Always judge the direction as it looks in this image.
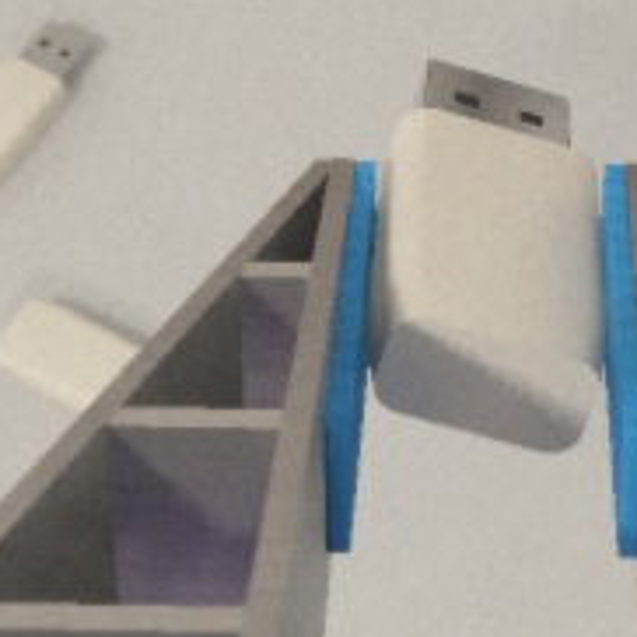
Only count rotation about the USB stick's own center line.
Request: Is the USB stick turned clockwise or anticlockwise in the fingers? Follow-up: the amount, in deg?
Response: 17.2° clockwise
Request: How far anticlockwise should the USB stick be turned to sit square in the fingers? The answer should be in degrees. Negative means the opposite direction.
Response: +17.2
